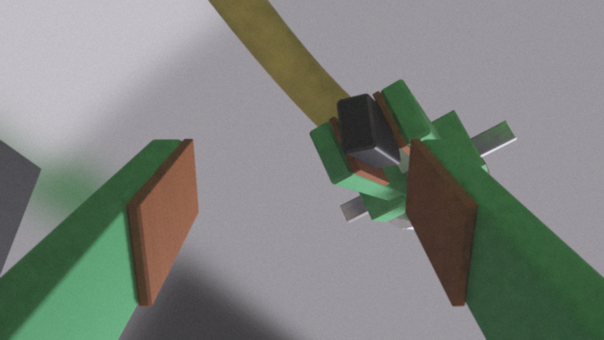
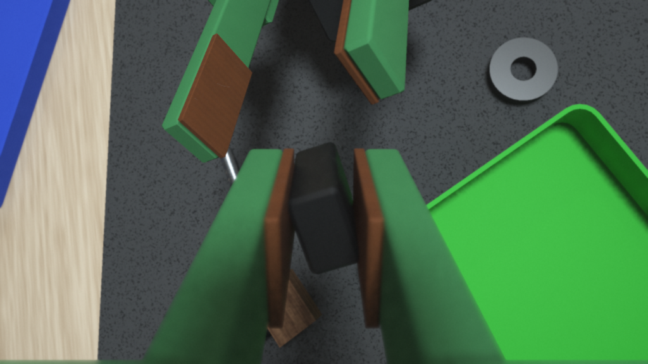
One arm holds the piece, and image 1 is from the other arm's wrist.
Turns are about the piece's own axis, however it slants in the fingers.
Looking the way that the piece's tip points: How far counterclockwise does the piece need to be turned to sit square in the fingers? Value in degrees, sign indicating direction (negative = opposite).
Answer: -18
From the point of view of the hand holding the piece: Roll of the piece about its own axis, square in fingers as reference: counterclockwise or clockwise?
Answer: Counterclockwise
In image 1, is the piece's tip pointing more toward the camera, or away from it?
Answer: Toward
